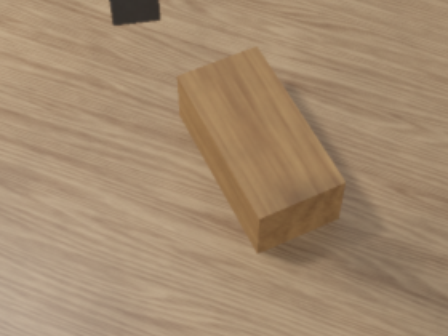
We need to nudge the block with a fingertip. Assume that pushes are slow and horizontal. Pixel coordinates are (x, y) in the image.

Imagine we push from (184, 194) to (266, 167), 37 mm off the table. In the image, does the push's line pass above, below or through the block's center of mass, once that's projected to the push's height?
Below it

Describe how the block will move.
It slides, and turns counterclockwise by about 25° (seen from above).
